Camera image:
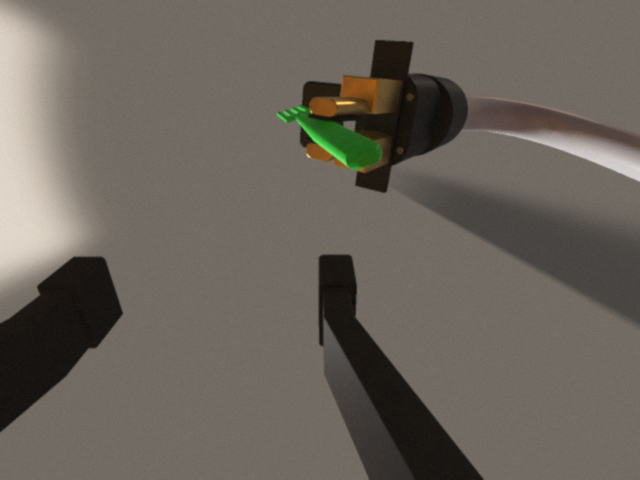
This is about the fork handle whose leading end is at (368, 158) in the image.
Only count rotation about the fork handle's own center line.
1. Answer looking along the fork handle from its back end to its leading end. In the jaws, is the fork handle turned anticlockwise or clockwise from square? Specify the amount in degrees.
Clockwise, 20.2°
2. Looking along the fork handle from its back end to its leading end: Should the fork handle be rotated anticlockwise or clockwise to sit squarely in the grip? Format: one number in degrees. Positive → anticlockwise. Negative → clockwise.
+20.2
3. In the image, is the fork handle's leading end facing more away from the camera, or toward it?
Toward
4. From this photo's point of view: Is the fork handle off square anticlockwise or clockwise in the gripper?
Anticlockwise
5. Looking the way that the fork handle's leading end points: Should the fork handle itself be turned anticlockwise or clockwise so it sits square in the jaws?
Anticlockwise
